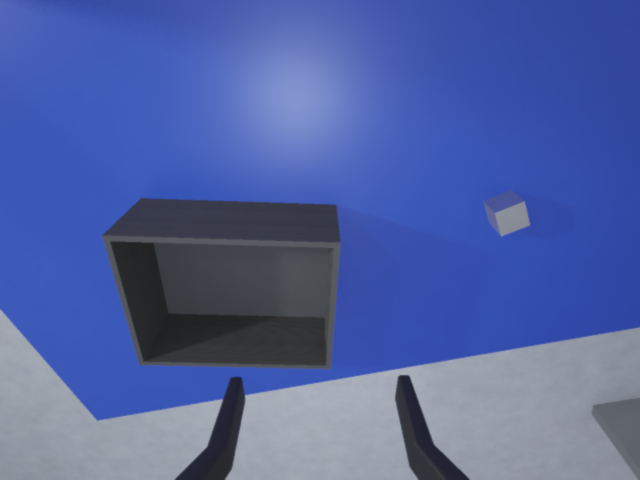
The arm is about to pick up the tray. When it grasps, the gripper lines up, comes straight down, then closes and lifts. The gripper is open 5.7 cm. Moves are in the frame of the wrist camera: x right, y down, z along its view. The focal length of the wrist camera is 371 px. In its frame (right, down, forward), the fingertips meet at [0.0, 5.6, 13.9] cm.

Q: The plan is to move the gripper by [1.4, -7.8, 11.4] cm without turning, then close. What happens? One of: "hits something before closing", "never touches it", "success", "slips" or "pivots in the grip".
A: never touches it

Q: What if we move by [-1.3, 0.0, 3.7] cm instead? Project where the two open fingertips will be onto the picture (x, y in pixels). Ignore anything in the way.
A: [231, 357] and [352, 356]

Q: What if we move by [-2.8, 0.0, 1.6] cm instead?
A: [185, 373] and [322, 372]

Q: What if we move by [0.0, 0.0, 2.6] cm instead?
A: [256, 365] and [384, 364]

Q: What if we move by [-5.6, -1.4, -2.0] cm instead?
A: [57, 369] and [235, 367]

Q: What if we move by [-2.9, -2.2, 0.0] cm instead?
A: [166, 331] and [318, 329]

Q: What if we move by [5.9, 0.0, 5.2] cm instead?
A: [380, 348] and [490, 347]

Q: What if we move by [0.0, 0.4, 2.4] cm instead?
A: [255, 376] and [385, 374]

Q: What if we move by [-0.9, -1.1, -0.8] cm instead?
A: [212, 368] and [374, 367]
